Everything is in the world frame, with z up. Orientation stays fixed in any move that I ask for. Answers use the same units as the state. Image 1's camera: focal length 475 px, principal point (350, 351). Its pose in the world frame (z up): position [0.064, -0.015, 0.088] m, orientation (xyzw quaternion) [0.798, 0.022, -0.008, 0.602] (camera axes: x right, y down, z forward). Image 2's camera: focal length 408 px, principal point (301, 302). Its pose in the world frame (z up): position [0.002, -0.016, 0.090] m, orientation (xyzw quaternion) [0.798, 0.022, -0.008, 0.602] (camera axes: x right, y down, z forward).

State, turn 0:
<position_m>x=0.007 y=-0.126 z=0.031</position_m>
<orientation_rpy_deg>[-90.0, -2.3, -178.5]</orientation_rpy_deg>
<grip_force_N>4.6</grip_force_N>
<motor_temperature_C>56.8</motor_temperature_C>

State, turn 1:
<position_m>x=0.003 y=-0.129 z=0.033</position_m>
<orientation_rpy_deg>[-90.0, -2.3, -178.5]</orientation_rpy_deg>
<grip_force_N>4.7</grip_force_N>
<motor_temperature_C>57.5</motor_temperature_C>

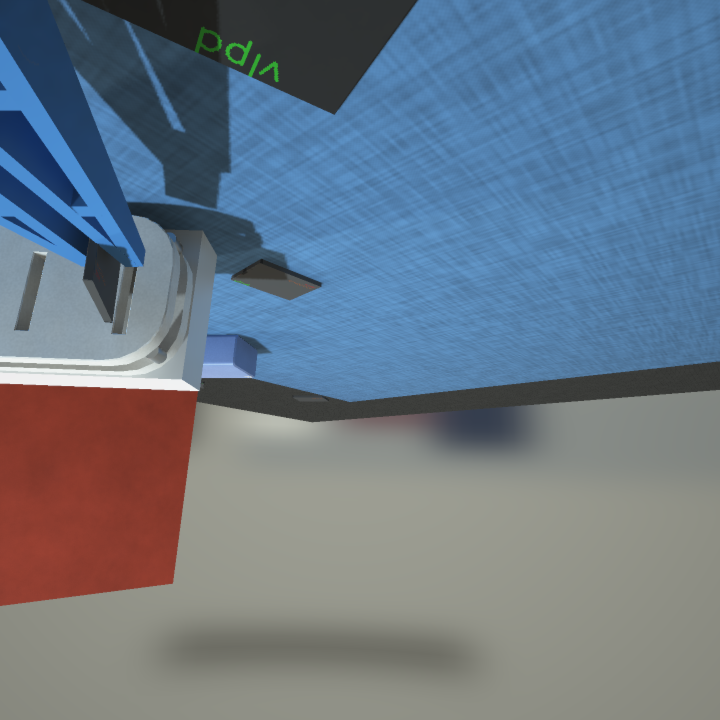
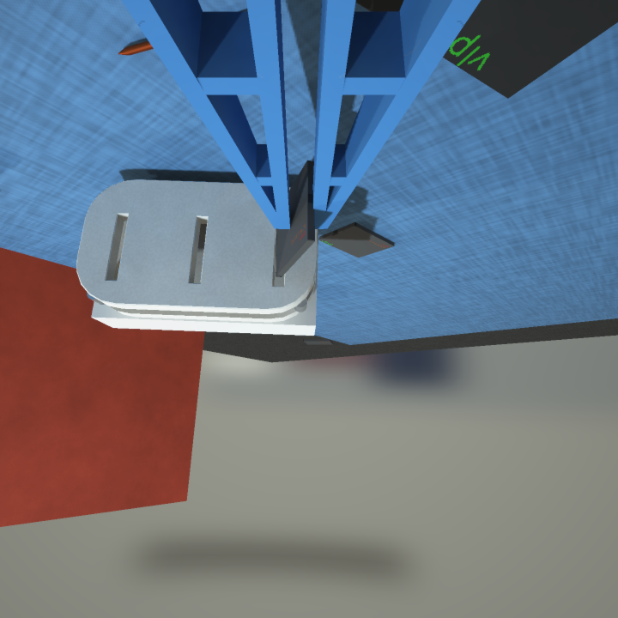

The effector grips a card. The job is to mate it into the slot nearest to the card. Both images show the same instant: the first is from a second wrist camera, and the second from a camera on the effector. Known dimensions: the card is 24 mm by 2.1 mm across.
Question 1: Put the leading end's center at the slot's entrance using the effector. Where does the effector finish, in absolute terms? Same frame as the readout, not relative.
x=0.003 y=-0.137 z=0.033
